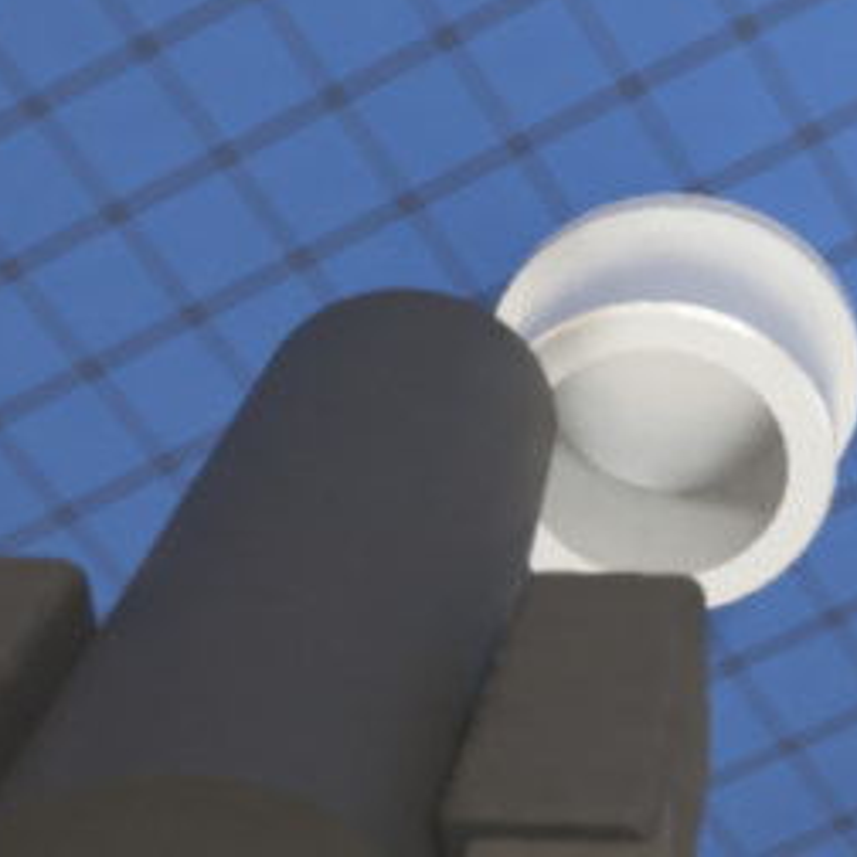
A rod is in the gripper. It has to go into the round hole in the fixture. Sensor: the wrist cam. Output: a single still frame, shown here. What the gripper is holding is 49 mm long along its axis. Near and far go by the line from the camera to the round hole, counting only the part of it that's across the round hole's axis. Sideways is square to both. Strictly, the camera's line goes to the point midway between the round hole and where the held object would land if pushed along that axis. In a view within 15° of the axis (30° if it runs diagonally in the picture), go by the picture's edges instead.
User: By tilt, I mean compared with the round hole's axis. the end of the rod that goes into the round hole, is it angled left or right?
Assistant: left
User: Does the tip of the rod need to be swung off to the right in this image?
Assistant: Yes.
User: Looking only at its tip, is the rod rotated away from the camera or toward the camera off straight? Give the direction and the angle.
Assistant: Away from the camera, 6°
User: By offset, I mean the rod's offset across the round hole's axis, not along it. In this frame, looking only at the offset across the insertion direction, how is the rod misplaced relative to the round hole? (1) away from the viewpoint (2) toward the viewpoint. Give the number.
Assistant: 2
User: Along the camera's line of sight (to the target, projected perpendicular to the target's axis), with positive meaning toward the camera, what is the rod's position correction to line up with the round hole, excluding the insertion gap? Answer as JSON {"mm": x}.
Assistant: {"mm": -4.7}
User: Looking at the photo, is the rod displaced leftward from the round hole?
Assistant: Yes
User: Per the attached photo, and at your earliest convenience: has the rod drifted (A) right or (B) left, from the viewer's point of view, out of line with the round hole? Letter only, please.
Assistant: B
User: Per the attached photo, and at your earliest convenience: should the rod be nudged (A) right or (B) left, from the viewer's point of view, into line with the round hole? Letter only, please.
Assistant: A
